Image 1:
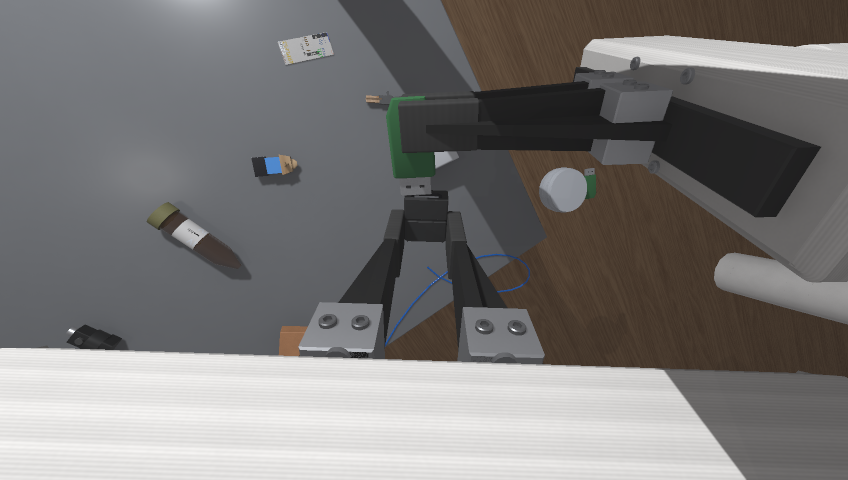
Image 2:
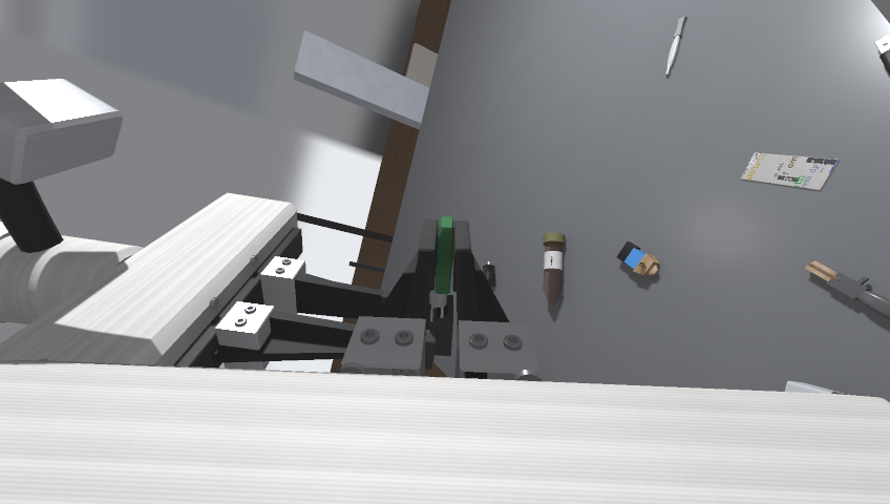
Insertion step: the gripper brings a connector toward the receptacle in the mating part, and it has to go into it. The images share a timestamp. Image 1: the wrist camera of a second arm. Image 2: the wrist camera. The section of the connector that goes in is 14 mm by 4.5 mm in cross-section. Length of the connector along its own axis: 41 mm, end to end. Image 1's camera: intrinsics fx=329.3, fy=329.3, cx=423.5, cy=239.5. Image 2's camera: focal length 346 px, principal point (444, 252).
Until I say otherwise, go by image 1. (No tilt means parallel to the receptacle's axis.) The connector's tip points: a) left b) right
b
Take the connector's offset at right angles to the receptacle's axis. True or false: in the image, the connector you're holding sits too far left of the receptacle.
True
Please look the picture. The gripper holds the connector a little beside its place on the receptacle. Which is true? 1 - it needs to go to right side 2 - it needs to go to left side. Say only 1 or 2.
1
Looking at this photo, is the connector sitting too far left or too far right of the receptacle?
It's sitting too far left.
